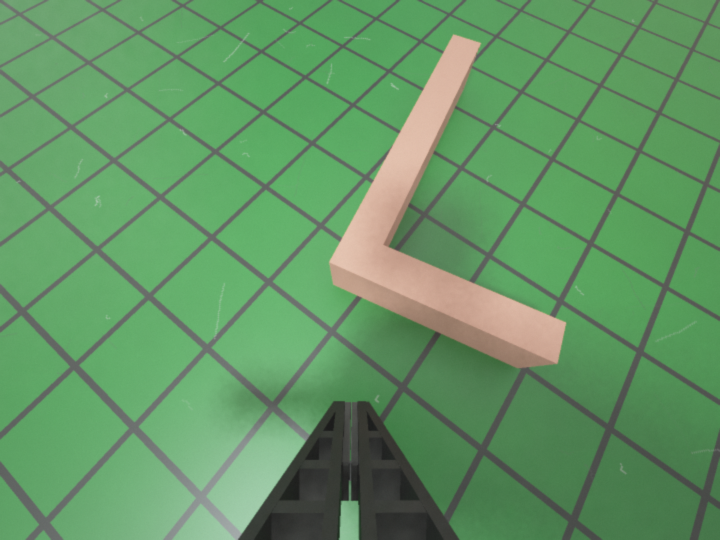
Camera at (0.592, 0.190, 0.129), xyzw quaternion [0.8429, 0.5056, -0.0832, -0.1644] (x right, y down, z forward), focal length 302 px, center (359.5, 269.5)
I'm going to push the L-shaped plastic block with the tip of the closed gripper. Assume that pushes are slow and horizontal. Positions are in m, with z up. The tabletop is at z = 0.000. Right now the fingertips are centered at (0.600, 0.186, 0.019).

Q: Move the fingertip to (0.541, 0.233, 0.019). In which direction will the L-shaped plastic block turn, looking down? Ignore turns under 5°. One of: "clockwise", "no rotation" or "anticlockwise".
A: clockwise
